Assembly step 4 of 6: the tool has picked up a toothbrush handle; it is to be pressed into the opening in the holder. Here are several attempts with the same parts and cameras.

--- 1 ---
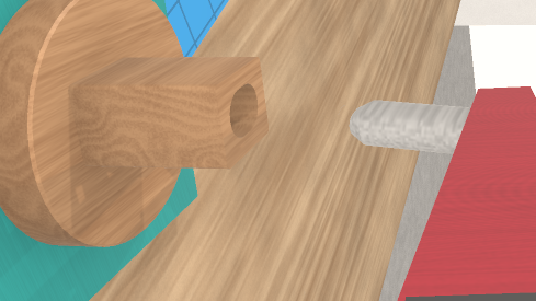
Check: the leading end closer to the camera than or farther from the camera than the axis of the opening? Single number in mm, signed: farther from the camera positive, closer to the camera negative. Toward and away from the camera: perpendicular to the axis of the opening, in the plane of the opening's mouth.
0

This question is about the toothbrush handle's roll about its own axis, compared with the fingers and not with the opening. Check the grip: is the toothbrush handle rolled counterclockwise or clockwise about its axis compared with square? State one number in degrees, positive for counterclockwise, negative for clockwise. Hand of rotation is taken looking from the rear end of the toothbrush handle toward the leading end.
9

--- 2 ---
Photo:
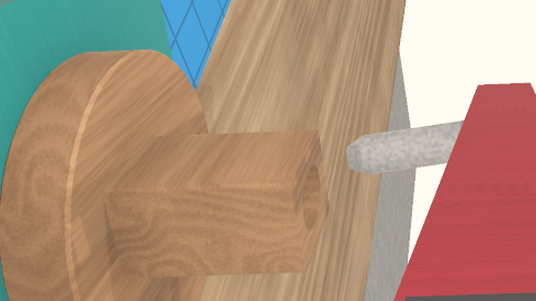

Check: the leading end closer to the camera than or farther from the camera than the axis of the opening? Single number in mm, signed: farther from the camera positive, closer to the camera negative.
14

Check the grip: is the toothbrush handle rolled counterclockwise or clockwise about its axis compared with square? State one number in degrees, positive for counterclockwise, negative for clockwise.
-30

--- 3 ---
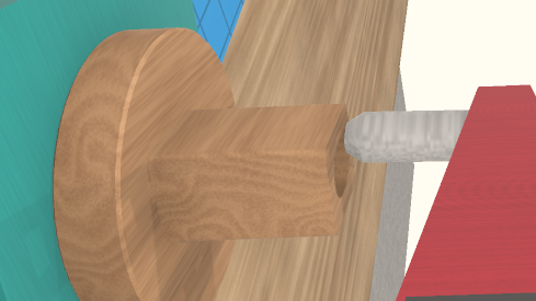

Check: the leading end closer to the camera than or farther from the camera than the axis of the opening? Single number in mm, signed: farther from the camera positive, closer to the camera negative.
3

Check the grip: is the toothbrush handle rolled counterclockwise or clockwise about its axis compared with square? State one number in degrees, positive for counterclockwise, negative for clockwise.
23
